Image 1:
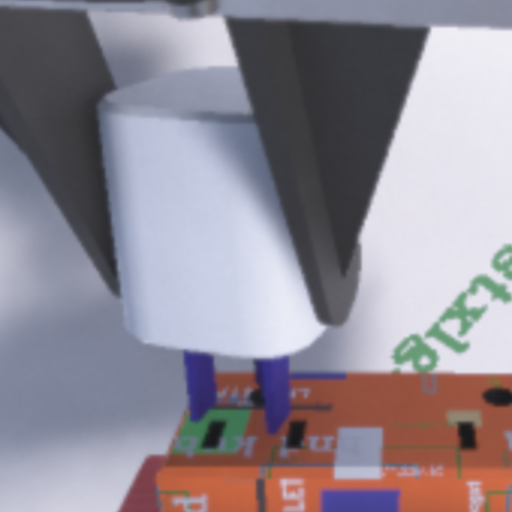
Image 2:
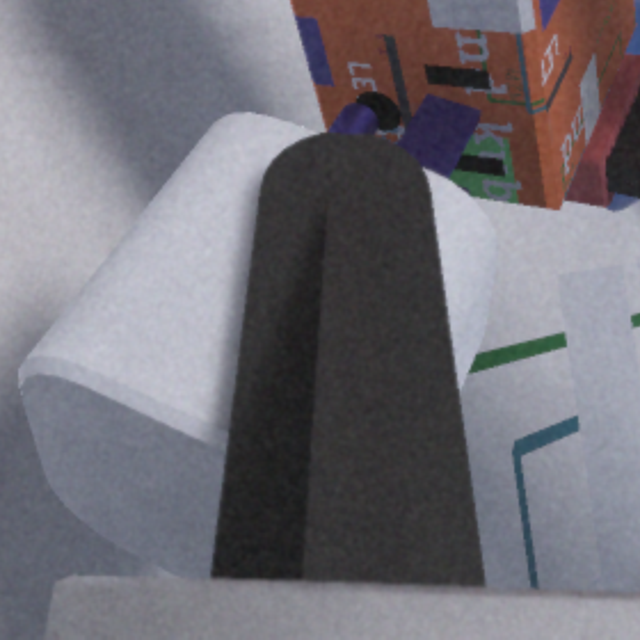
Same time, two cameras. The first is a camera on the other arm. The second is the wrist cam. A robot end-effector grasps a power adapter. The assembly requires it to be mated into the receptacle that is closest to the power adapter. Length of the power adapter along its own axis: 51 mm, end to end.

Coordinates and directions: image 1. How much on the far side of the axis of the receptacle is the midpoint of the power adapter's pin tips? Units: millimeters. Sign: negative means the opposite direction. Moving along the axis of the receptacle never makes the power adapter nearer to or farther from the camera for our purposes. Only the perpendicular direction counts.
2
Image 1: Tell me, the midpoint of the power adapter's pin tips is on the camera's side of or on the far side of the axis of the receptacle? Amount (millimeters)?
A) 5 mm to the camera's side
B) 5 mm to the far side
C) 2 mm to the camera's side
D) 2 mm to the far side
D
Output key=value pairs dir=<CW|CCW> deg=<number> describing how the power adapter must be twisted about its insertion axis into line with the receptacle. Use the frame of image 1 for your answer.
dir=CCW deg=14.4
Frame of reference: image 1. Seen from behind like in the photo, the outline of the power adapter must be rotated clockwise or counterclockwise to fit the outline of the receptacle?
counterclockwise
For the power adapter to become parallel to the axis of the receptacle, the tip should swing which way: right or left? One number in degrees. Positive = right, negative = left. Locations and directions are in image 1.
0.0
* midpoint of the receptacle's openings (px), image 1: [260, 415]
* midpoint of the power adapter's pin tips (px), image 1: [255, 401]
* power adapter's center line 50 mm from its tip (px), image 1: [234, 95]
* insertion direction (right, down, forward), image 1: [-0.02, 0.93, 0.37]
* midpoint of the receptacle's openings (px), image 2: [423, 116]
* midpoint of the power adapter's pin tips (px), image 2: [408, 131]
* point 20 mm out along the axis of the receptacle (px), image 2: [353, 236]
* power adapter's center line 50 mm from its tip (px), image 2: [188, 500]
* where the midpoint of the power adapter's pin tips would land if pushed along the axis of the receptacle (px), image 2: [413, 122]
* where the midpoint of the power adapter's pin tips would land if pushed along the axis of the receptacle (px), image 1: [255, 410]
